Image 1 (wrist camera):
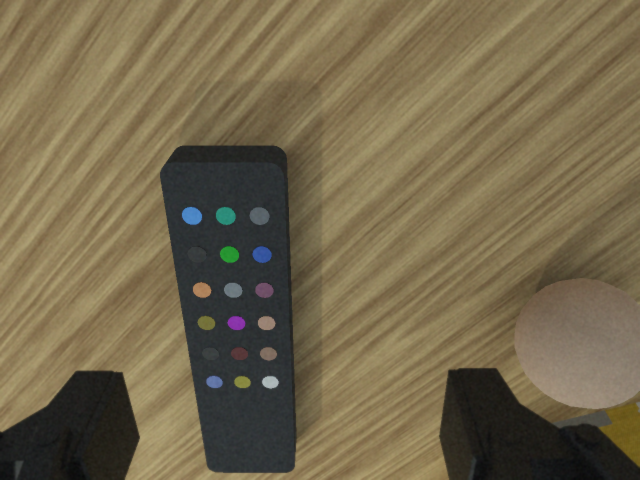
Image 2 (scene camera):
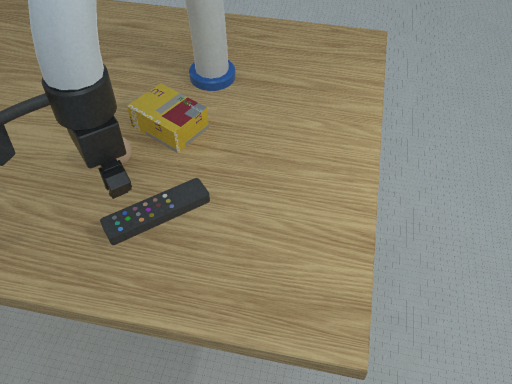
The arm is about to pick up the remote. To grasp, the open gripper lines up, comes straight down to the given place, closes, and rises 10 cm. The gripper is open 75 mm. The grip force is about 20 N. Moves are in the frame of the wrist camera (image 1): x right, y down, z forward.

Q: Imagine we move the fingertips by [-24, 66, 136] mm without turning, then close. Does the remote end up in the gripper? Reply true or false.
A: true

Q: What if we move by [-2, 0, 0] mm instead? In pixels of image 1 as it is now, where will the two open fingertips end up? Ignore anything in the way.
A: [124, 405] and [434, 403]

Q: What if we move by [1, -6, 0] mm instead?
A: [137, 381] and [448, 379]

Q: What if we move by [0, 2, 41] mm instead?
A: [178, 371] and [412, 370]
